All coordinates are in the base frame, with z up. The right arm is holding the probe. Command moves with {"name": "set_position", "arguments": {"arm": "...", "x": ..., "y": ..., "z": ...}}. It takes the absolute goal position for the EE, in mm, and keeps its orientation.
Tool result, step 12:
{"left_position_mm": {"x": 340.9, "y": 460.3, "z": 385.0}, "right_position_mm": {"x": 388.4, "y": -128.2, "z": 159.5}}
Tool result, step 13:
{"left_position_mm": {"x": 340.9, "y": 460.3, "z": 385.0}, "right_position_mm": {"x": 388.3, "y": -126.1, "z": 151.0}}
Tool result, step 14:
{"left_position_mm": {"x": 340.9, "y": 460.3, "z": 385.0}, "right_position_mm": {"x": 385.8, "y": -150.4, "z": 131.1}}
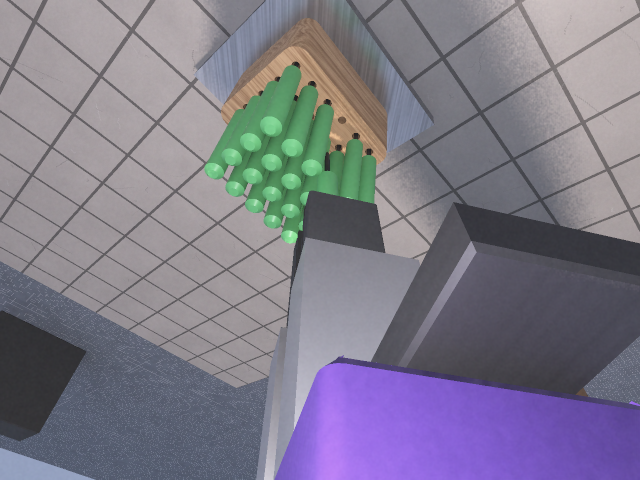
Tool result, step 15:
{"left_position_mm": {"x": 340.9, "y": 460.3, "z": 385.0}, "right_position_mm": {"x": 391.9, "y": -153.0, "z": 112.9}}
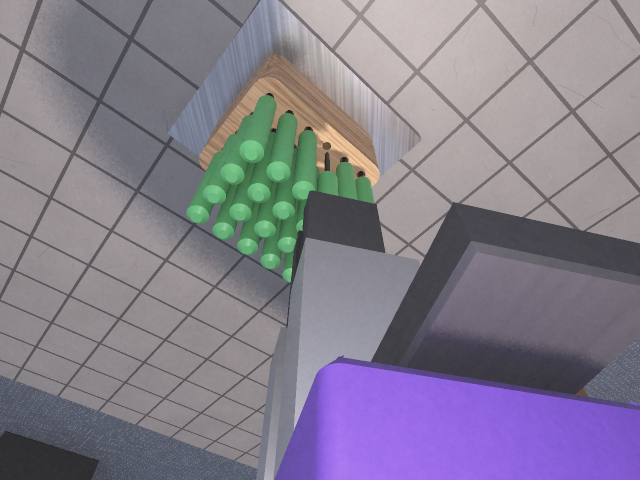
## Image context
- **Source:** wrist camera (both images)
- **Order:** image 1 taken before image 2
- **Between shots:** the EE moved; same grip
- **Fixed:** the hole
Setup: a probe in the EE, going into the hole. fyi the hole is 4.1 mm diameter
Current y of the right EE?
-153.0
